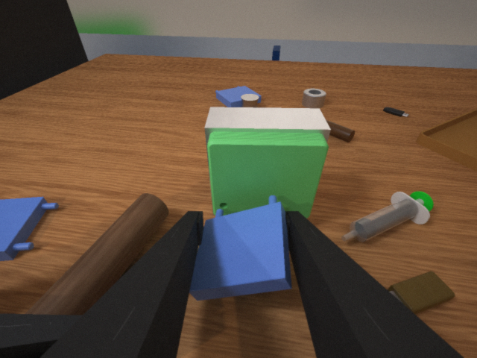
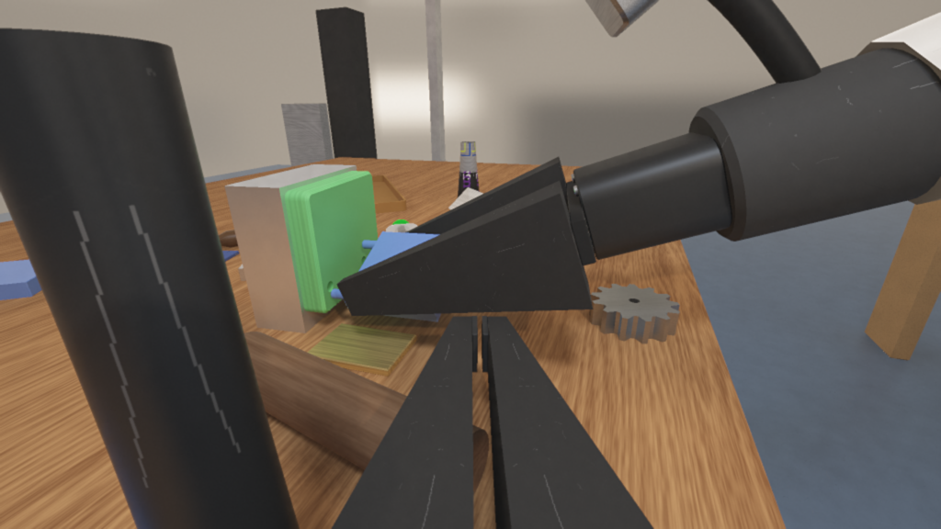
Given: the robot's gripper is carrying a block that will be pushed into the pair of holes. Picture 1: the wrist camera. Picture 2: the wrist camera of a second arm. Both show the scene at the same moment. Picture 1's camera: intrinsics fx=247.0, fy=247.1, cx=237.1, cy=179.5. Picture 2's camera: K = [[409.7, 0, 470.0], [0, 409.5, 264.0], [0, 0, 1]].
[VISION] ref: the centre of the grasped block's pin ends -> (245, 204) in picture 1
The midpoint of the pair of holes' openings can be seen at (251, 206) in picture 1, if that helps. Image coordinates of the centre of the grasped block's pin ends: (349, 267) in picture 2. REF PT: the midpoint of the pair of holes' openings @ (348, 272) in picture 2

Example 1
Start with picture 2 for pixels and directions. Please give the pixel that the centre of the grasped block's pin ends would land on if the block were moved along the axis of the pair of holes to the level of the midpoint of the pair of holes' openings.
(343, 267)
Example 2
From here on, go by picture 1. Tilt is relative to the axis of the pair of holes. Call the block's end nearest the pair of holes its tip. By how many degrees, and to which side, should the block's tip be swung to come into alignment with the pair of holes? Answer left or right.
4 degrees, left
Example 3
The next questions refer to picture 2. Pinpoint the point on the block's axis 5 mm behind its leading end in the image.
(356, 268)
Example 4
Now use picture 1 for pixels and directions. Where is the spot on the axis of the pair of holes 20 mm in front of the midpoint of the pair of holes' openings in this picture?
(251, 226)
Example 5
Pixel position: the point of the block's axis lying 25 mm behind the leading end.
(242, 231)
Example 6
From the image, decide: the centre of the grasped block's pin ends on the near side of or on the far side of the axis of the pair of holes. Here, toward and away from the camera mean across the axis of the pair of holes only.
near side
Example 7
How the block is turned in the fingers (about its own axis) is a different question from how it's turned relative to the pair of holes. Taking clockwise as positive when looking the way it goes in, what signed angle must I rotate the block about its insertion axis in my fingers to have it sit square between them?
24°
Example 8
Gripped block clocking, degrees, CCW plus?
+24°
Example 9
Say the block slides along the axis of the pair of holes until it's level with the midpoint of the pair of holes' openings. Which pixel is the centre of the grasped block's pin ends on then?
(245, 200)
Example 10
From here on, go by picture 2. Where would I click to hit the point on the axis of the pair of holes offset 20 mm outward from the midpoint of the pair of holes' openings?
(377, 275)
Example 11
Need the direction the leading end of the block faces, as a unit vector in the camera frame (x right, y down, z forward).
[-0.96, -0.07, 0.28]
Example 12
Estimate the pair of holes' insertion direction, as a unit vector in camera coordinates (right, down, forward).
[-0.97, -0.07, 0.21]
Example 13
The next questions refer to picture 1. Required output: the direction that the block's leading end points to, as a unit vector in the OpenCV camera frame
[0.09, -0.62, 0.78]
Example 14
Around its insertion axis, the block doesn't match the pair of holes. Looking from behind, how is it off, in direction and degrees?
Counter-clockwise by 24°
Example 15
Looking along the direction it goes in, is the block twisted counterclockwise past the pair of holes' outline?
Yes.
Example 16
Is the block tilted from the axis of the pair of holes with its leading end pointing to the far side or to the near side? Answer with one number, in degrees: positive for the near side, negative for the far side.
-1
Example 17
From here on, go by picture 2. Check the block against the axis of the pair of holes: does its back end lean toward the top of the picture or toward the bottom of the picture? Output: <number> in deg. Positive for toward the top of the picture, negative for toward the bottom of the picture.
0
